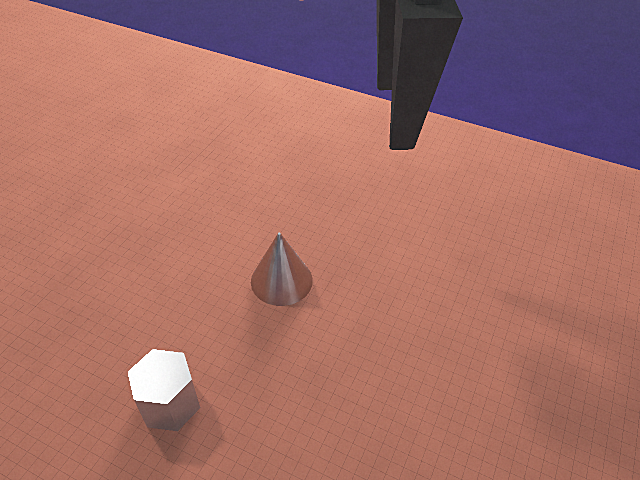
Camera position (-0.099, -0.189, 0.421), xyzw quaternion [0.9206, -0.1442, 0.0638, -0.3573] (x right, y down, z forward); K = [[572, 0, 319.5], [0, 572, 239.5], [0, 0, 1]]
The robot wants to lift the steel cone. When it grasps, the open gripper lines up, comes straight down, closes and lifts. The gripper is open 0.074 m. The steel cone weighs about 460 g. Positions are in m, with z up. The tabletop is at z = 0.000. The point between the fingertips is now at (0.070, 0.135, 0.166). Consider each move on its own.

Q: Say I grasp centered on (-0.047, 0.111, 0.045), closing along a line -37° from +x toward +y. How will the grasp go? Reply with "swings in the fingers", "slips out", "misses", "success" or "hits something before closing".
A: misses

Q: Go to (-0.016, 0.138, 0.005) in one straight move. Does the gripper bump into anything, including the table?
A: No

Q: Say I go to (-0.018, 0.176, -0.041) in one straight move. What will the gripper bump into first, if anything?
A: The steel cone

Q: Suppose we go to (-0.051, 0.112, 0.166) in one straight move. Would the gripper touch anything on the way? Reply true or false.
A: false
